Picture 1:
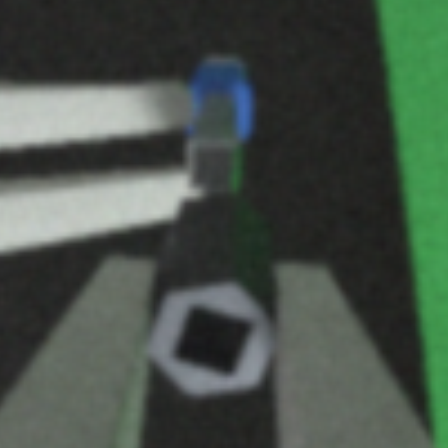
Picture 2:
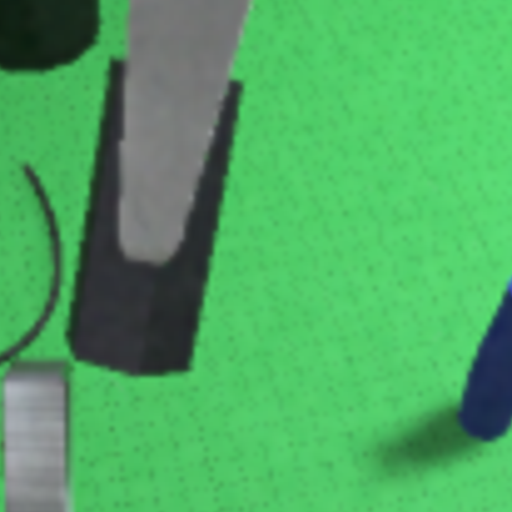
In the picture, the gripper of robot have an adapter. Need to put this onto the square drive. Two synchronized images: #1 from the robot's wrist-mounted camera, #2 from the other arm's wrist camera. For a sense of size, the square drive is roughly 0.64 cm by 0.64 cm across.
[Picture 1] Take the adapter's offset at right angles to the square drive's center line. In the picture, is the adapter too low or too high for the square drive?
It's too low in the picture.
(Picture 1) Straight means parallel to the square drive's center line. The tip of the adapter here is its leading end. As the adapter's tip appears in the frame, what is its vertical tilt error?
Tip tilted up
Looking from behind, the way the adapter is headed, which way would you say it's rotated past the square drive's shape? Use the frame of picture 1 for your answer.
Clockwise.
